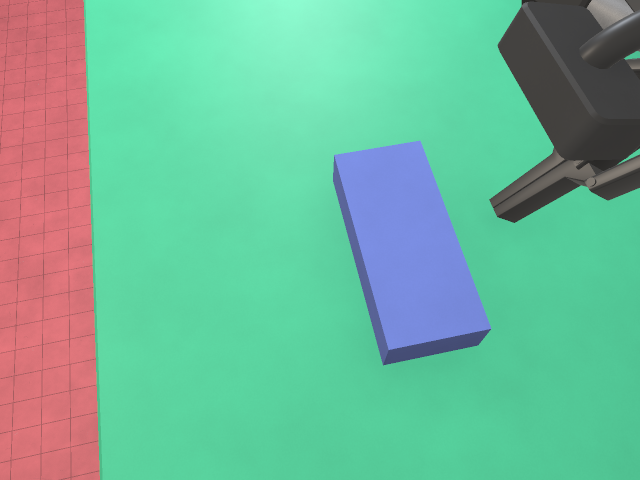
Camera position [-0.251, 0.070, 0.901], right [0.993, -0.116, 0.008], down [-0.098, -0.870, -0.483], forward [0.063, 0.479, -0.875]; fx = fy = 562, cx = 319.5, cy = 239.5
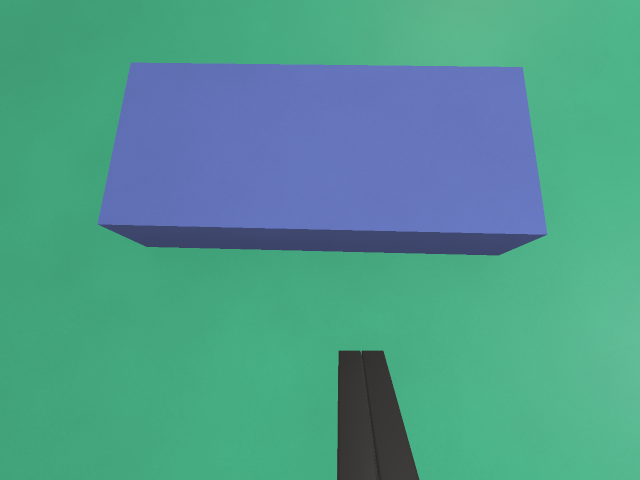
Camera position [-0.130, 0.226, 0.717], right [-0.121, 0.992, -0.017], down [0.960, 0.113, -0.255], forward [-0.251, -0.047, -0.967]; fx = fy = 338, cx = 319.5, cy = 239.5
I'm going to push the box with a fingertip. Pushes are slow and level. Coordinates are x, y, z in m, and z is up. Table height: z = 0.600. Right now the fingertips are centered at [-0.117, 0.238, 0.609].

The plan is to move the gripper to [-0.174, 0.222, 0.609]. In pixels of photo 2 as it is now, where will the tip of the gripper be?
[328, 193]

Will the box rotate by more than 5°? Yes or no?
No
